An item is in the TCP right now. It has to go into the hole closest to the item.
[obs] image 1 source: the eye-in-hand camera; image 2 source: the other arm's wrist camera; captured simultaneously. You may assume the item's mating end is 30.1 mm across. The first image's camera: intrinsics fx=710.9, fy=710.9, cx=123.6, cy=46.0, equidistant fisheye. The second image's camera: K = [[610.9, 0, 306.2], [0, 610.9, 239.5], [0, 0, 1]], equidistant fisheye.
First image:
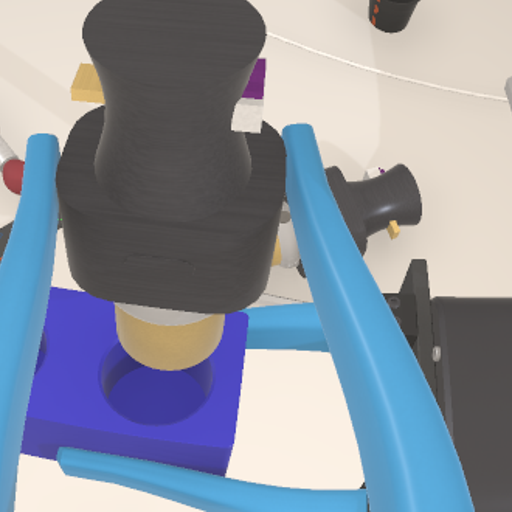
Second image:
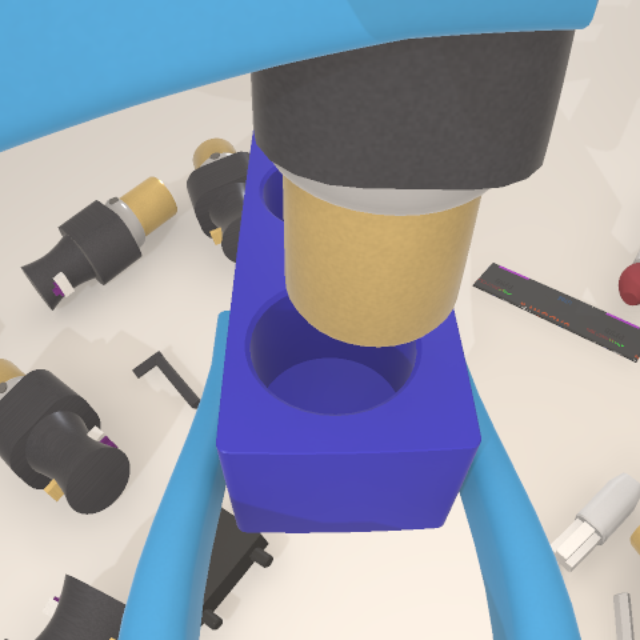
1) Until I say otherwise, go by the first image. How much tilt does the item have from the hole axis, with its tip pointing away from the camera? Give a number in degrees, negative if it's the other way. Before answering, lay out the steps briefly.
If it were straight, the item would be seen about 30° from end-on
It's seen about 31° from end-on
Its tail end leans 31 - 30 = 1° away from the camera, so its tip points towards the camera
Answer: -1
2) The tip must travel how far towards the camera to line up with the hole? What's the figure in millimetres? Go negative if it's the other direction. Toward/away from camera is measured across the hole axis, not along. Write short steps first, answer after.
The first image: tip at (169, 326), hole at (156, 373)
The second image: tip at (371, 283), hole at (333, 341)
Let g be the gap along the axis, d the offset away from the first image's camera, and s the offset to the right in the first image
s ≈ 3.6 mm
In the first image it looks 13.4 mm out along the axis: 0.45 g + 0.89 d - 0.02 s = 13.4
In the second image it looks 10.3 mm out along the axis: 0.64 g + 0.16 d - 0.75 s = 10.3
Solving: g = 18.9 mm, d = 5.6 mm
Answer: 5.6
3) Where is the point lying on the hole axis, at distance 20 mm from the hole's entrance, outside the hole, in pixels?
(156, 341)
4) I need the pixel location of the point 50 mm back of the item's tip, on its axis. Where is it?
(172, 215)
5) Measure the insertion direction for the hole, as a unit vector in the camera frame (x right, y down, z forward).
[0.04, 0.80, 0.60]
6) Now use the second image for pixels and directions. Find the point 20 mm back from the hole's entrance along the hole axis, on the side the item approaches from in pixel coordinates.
(336, 268)
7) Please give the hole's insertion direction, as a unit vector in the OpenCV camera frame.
[0.01, 0.76, 0.65]
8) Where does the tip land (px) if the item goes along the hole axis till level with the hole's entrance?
(365, 351)
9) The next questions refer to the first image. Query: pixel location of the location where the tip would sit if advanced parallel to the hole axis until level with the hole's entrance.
(169, 357)
